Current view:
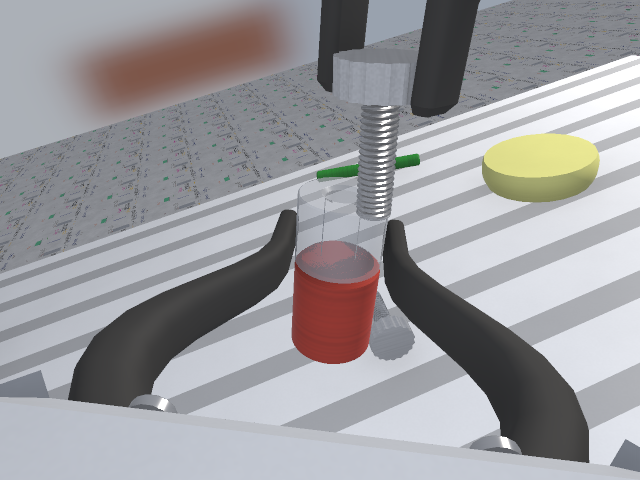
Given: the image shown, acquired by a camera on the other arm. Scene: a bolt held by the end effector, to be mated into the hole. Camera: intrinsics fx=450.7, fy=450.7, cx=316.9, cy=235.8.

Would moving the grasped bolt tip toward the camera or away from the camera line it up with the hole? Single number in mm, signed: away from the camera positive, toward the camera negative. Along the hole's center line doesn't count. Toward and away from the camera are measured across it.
+13
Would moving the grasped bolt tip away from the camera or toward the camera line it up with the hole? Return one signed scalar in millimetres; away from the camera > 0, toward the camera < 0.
+13
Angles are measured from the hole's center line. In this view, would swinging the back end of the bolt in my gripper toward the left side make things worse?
Yes
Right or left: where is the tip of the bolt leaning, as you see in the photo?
right
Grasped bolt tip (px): [373, 213]
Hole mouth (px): [344, 193]
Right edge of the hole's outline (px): [363, 195]
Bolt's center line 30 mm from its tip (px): [382, 73]
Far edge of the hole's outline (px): [345, 186]
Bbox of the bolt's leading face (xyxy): [356, 206, 390, 221]
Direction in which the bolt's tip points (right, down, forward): [0.00, 0.87, 0.50]
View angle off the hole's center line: 66.7 degrees
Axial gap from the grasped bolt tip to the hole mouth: 2 mm
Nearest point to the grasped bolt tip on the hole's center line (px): [345, 187]
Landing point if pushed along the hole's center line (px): [372, 220]
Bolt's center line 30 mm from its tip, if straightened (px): [392, 73]
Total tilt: 3.8 degrees
